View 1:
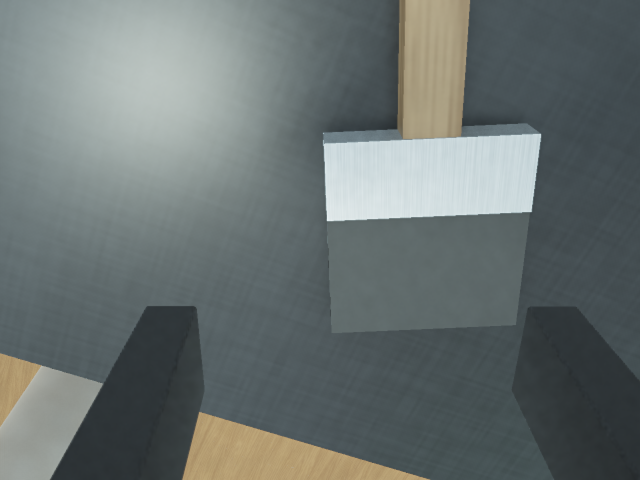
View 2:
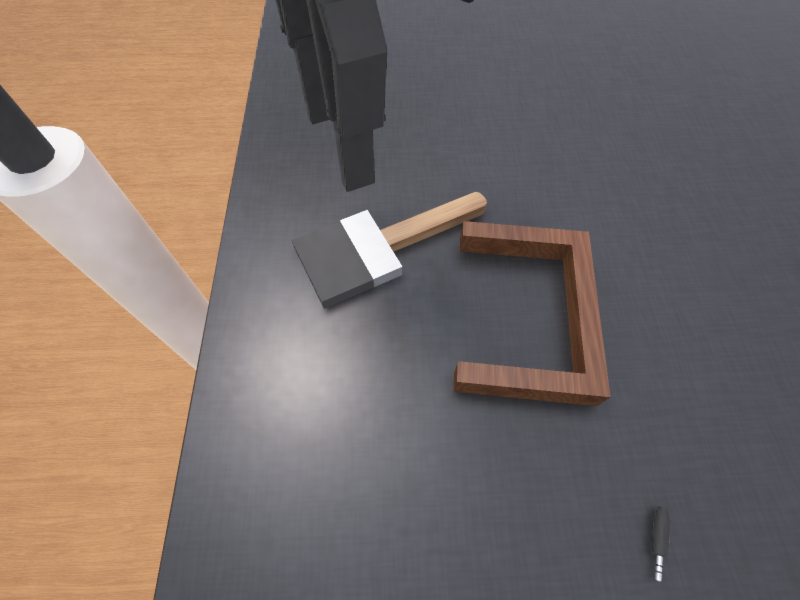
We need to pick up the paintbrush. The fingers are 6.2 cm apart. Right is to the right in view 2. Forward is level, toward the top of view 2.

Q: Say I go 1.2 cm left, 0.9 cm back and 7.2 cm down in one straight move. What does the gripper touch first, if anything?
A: Nothing
